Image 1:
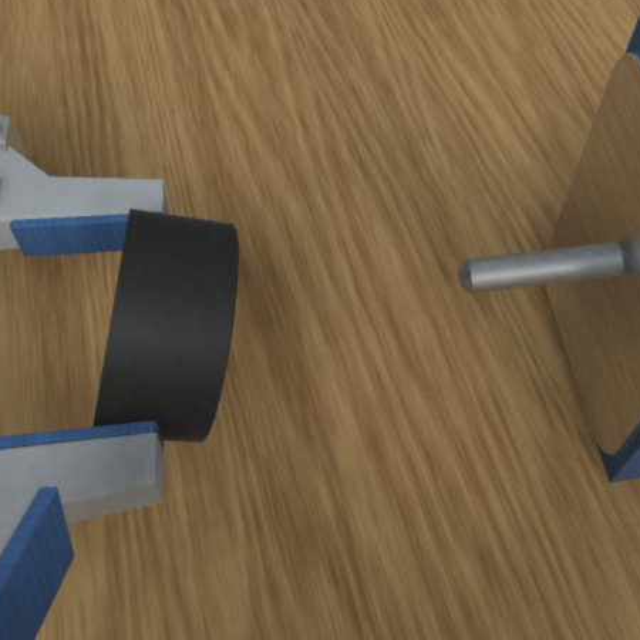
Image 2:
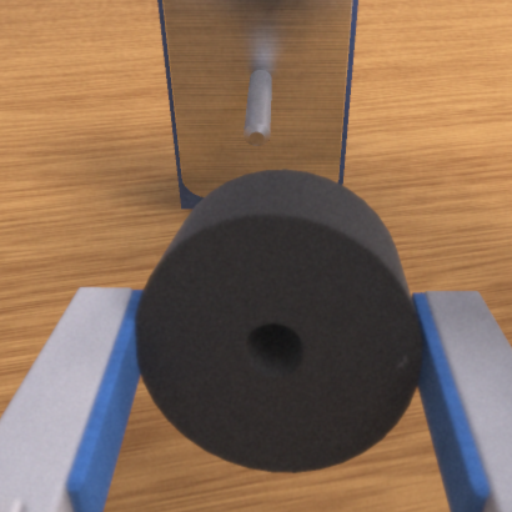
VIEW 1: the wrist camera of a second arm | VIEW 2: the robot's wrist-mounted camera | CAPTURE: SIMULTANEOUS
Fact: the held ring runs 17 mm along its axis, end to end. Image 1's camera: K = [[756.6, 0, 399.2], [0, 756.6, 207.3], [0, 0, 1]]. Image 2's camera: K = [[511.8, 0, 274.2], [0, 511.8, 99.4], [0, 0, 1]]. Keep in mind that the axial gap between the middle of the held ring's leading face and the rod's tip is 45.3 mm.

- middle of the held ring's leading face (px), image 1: [216, 330]
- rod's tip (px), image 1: [460, 277]
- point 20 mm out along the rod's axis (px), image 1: [356, 289]
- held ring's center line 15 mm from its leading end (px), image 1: [126, 321]
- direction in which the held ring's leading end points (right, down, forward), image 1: [0.93, 0.16, 0.33]
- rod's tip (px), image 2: [256, 138]
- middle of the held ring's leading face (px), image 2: [284, 278]
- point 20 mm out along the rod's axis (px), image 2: [252, 191]
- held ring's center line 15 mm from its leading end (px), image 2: [276, 338]
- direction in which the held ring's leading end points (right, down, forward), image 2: [0.09, -0.19, 0.98]
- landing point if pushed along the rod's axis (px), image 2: [282, 129]
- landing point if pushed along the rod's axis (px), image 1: [469, 298]
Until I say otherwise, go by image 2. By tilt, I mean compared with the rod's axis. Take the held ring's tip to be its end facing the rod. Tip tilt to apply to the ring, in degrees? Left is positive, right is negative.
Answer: +5.3°
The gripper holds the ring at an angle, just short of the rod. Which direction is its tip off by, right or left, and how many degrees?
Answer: Right, 5.3 degrees
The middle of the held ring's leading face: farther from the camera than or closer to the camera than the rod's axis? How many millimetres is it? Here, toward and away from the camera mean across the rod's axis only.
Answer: closer, 3 mm
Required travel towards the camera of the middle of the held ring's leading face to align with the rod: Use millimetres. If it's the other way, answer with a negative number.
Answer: -3
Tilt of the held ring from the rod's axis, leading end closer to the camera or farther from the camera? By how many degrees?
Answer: farther, 18.2 degrees
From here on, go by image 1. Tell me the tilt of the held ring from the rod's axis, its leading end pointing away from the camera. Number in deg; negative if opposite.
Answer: 13.7
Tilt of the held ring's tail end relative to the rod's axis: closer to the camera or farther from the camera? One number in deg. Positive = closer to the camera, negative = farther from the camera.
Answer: 13.7
